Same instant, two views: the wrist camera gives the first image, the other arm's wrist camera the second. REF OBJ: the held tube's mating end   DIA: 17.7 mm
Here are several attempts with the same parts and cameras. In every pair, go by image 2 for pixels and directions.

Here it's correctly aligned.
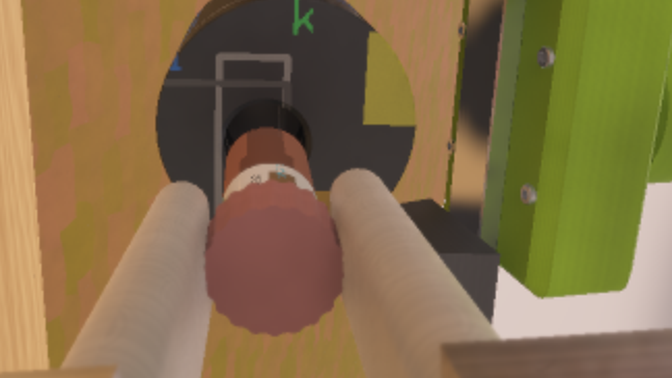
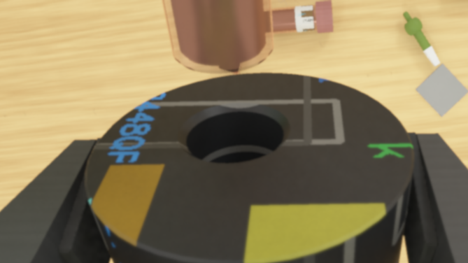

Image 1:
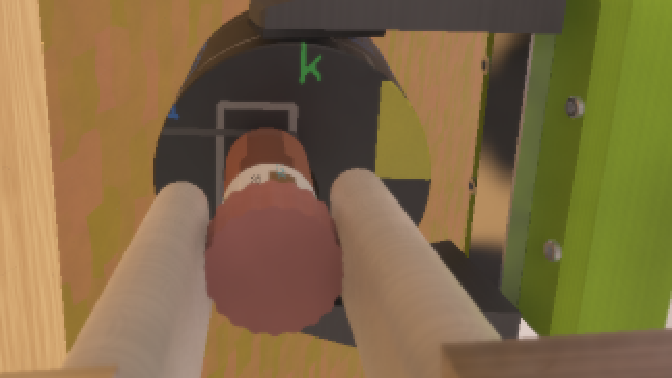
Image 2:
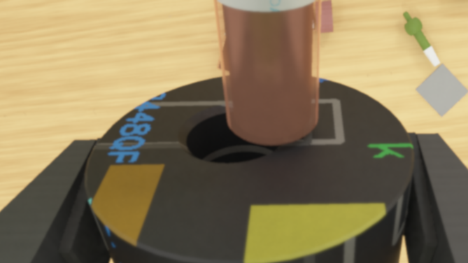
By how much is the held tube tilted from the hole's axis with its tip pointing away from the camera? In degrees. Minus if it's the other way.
2
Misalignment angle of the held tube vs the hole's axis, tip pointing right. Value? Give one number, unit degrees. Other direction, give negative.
-1
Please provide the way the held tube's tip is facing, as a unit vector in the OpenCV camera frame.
[-0.01, 0.75, 0.66]

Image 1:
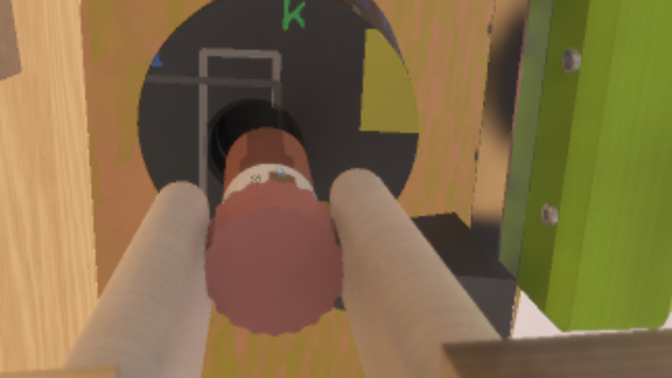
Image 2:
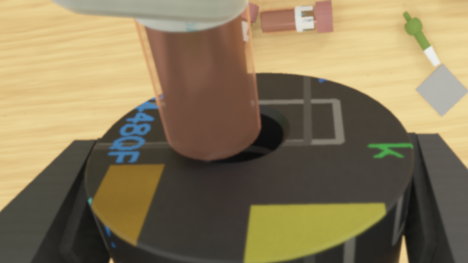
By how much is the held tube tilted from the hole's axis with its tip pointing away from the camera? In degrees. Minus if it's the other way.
7
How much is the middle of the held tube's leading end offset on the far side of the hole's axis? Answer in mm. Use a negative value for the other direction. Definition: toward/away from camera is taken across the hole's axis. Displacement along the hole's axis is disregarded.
-3
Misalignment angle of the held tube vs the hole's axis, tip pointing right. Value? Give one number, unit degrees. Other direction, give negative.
1
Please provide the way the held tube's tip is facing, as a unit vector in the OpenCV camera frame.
[0.01, 0.69, 0.72]

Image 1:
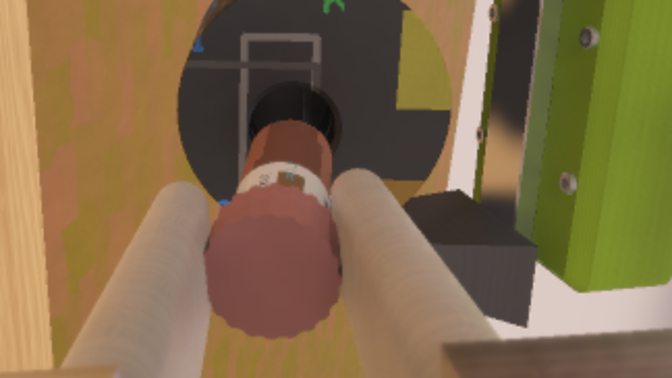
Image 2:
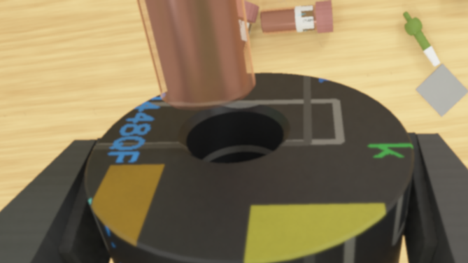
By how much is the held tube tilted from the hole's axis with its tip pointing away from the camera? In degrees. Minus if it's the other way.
-7
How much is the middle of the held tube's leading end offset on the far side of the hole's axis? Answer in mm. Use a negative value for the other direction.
1
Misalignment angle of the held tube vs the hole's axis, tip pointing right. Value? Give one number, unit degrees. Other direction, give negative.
2
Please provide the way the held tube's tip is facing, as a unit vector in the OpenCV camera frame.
[0.08, 0.84, 0.54]

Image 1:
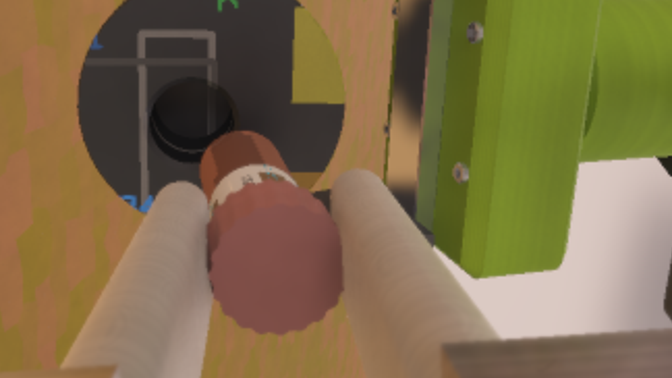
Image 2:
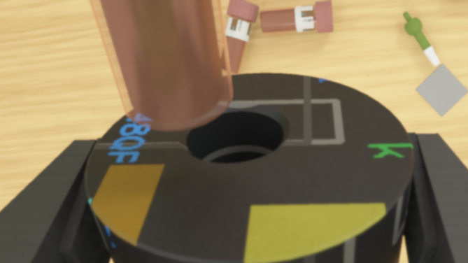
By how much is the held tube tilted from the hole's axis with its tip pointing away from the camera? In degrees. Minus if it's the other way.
5
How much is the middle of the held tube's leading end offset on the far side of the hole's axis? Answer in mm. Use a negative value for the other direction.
-9
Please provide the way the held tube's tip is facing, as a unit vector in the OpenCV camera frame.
[0.01, 0.72, 0.69]

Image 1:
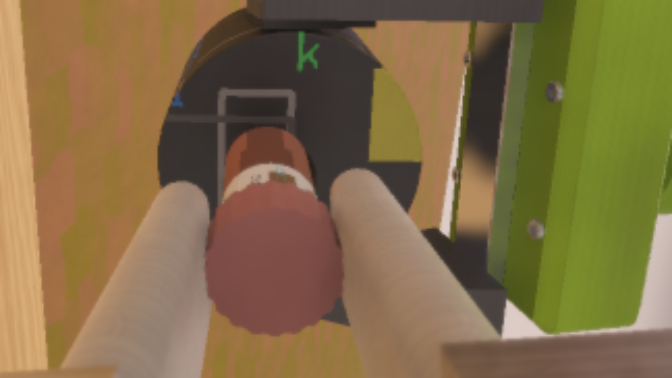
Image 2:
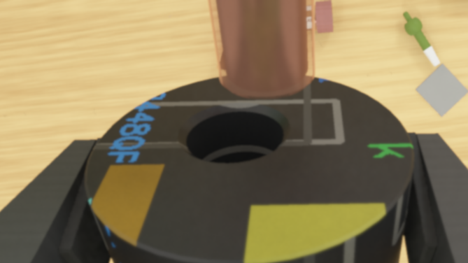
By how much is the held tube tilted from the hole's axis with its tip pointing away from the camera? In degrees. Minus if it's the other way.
0
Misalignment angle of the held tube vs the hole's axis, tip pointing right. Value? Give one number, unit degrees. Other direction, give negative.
0
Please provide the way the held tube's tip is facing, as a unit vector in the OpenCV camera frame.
[0.02, 0.77, 0.63]
